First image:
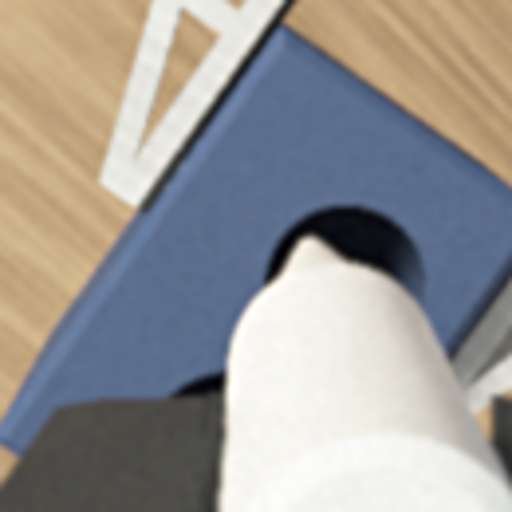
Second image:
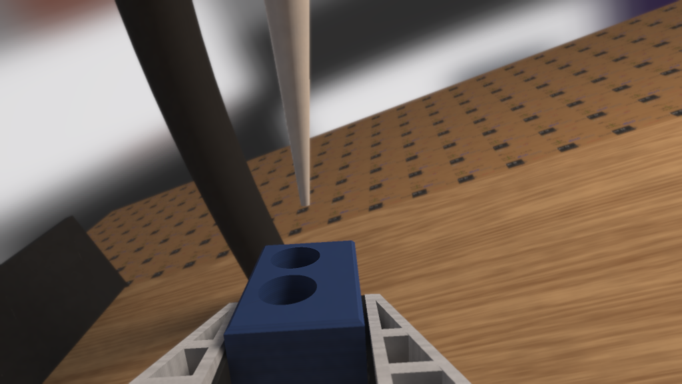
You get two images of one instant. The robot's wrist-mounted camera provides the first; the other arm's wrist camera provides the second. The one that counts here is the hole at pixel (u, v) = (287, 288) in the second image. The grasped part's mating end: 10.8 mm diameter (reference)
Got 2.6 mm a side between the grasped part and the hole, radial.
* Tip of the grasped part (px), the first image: [310, 251]
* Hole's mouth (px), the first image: [345, 284]
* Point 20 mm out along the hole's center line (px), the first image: [355, 318]
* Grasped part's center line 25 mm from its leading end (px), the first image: [319, 295]
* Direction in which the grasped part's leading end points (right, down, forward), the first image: [-0.06, -0.07, 1.00]
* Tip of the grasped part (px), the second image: [305, 204]
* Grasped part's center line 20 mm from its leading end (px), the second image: [297, 122]
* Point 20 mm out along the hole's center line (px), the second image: [280, 219]
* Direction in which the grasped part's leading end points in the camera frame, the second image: [0.06, 0.96, 0.26]
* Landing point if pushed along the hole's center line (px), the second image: [313, 292]
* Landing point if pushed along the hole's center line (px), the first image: [303, 218]
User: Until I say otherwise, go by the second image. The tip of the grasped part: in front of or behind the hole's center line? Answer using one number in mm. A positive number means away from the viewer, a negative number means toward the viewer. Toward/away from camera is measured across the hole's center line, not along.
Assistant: -3.9
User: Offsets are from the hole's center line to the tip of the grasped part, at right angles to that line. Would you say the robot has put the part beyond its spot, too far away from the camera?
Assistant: No
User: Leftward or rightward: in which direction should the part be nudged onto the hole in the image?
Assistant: Leftward
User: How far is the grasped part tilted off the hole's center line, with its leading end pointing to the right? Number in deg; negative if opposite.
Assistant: 0.0
